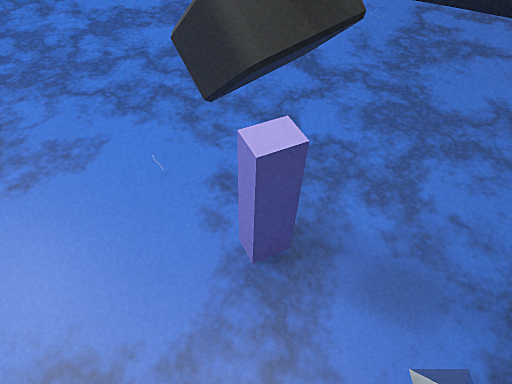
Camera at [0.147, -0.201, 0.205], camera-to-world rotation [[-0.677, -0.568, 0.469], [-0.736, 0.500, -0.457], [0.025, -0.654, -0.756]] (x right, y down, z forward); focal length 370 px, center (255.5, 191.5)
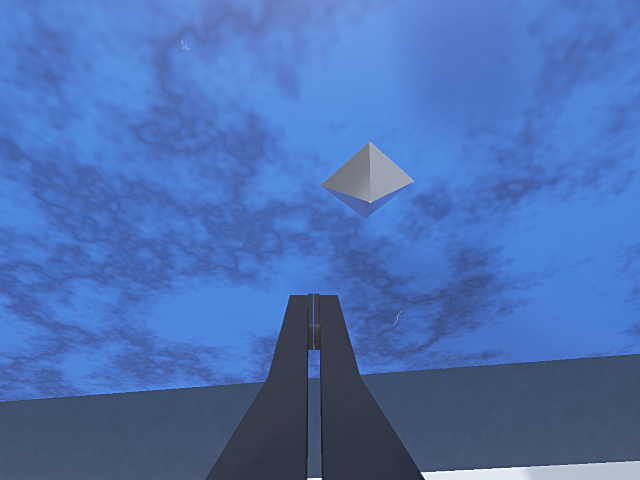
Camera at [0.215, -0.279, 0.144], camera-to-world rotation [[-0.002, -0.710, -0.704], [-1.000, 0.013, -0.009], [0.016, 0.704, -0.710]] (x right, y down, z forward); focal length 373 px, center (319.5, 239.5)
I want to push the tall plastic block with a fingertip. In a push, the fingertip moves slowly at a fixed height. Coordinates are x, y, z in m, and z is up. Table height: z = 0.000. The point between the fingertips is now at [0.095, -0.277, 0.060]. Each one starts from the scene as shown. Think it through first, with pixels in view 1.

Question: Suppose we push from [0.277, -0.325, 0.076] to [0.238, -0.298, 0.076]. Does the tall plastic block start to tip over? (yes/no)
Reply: Center of mass: [268, 198]
Path: [257, 104] to [270, 161]
The push is 0.076 m up, and the edge of the base is 0.011 m past the center of mass.
Tipping takes table friction over about 0.1, and most tables have more.
Answer: yes

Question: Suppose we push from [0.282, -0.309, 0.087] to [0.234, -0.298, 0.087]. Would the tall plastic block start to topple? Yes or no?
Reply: Center of mass: [268, 198]
Path: [229, 94] to [276, 148]
The push is 0.087 m up, and the edge of the base is 0.010 m past the center of mass.
Tipping takes table friction over about 0.1, and most tables have more.
Answer: Yes
